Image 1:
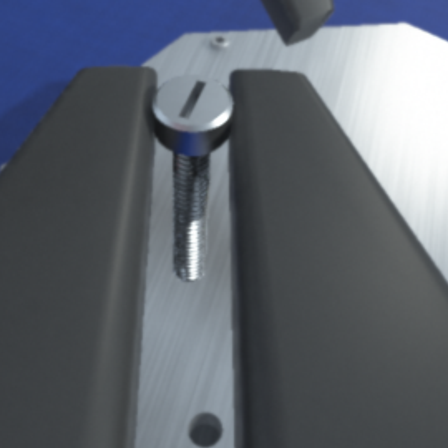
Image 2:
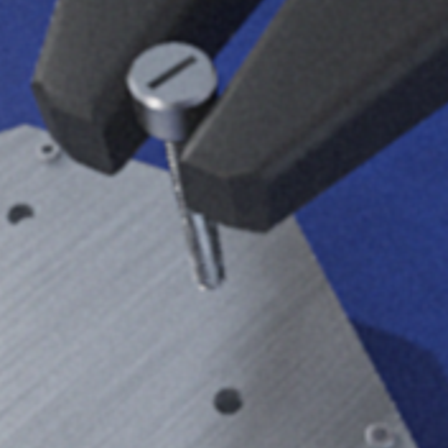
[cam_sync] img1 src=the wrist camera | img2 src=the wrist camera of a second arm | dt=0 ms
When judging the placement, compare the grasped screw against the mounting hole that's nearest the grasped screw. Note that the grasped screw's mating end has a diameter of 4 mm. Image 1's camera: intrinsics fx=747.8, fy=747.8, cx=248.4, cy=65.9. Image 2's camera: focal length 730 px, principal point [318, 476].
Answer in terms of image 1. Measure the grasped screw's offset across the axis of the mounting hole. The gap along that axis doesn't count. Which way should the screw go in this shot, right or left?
It should go right.
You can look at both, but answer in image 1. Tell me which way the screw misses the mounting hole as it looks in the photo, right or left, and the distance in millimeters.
Left, 2.7 millimeters
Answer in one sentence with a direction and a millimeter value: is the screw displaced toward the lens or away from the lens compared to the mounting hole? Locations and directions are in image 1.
It is displaced 1.6 mm away from the lens.
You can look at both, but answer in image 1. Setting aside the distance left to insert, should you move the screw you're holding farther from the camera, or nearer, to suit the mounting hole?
Nearer
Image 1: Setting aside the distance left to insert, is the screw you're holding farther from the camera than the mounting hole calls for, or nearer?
Farther
